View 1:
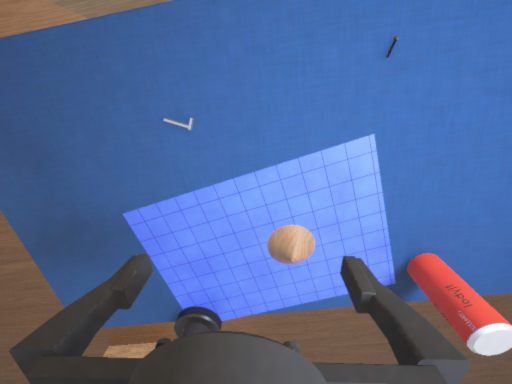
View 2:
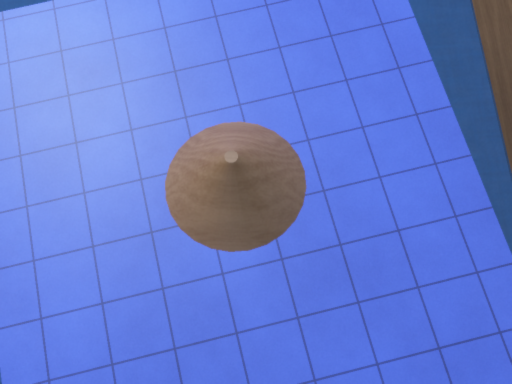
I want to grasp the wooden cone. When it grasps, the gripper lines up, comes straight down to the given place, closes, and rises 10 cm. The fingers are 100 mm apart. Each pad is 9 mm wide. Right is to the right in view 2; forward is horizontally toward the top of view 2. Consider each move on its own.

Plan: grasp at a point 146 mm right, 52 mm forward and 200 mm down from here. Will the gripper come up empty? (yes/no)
yes

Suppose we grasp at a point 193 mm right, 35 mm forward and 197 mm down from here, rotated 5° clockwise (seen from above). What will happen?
The fingers miss it, and close on air.
